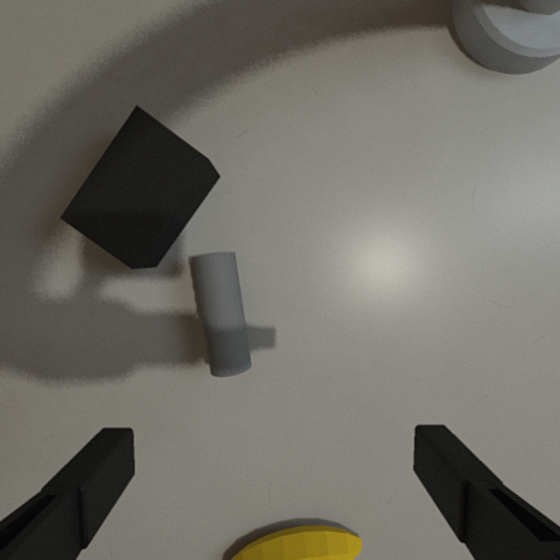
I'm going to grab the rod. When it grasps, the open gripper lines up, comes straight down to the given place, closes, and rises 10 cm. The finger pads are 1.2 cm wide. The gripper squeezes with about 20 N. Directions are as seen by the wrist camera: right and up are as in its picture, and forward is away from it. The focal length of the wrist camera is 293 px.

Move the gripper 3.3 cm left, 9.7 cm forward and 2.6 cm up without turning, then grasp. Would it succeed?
No

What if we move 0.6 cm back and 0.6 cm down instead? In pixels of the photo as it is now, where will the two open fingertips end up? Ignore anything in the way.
(123, 489) and (423, 485)

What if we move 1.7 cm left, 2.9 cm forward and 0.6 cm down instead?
(126, 422) and (335, 420)
